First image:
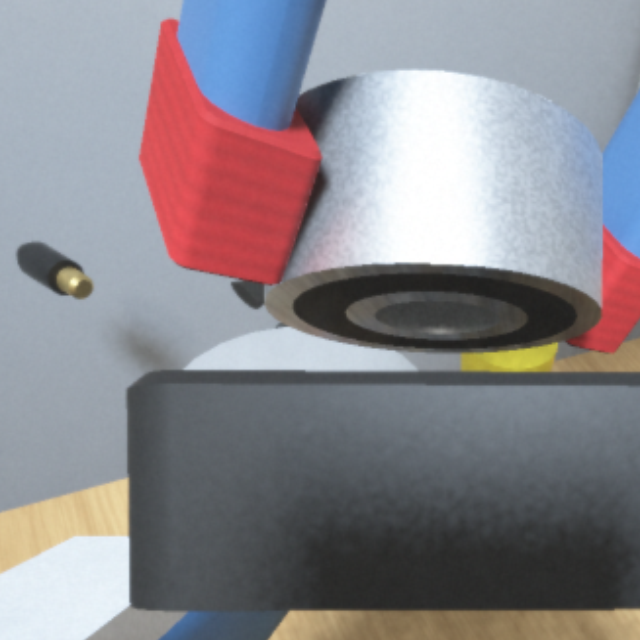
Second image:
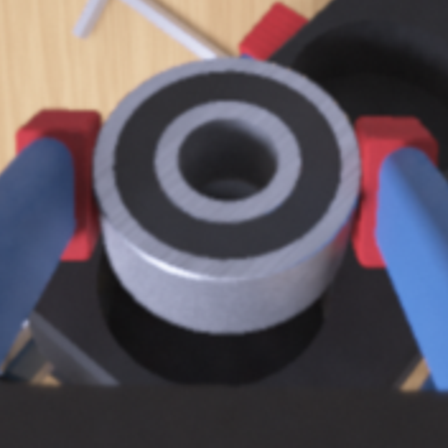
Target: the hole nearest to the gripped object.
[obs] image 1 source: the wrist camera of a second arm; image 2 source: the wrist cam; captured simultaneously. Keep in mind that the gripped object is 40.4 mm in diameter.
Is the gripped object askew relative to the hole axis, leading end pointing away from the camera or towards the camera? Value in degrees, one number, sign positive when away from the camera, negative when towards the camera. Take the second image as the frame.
0
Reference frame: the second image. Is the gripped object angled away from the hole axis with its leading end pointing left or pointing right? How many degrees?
0°
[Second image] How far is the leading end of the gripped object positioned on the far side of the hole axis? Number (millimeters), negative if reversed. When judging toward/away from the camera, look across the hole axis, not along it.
4.2
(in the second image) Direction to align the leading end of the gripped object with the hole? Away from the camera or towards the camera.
Towards
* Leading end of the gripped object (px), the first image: [438, 318]
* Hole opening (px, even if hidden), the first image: [445, 410]
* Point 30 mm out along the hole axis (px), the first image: [445, 152]
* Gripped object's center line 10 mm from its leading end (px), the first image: [438, 237]
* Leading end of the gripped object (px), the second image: [227, 219]
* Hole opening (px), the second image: [216, 274]
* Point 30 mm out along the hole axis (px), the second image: [215, 181]
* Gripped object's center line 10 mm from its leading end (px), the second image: [227, 187]
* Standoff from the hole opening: 11.9 mm
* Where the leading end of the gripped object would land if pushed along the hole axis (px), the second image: [227, 253]
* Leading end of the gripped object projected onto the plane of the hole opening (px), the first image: [438, 415]
